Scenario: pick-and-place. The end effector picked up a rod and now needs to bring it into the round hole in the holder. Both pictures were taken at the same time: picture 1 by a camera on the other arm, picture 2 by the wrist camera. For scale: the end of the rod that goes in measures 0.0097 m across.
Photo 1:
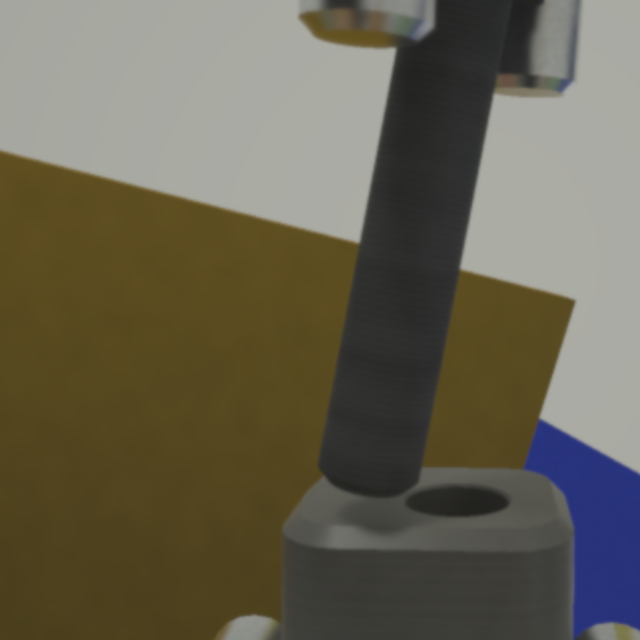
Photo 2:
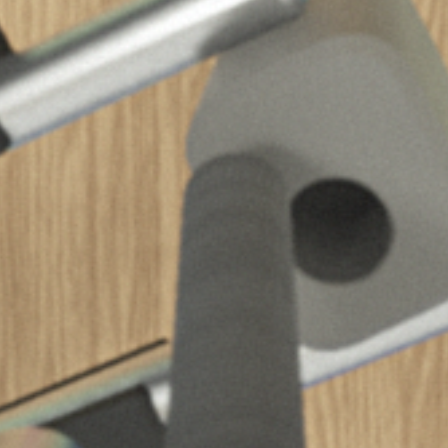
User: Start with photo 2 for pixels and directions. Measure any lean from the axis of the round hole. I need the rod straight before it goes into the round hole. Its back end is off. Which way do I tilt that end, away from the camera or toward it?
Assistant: Toward the camera.

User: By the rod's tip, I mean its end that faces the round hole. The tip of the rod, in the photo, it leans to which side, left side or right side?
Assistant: left

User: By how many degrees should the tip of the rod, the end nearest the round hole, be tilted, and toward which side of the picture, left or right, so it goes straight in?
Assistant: 6° to the right

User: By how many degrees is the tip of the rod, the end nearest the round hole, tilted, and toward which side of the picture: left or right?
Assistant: 6° to the left

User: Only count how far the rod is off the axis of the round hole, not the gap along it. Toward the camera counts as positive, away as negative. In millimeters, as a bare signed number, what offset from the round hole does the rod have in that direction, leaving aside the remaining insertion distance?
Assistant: 3

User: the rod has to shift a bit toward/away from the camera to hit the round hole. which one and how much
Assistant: away, 3 mm

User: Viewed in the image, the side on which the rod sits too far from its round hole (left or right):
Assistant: Left

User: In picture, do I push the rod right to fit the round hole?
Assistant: Yes
